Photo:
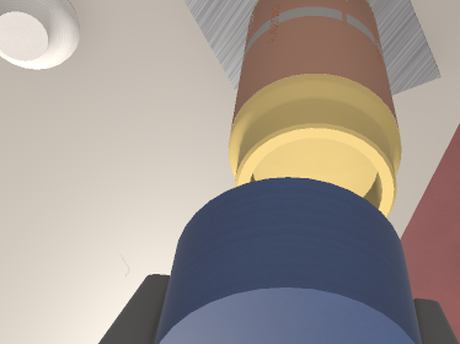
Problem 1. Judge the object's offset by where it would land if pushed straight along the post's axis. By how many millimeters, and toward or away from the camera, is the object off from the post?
14.0 mm toward the camera.
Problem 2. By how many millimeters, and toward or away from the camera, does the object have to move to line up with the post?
14.0 mm away from the camera.
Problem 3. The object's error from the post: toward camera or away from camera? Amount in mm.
Toward camera, 14.0 mm.
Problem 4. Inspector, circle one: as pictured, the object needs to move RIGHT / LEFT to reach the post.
Right
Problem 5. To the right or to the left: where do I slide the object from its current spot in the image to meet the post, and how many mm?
To the right, 6.1 mm
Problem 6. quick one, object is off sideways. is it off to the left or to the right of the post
to the left
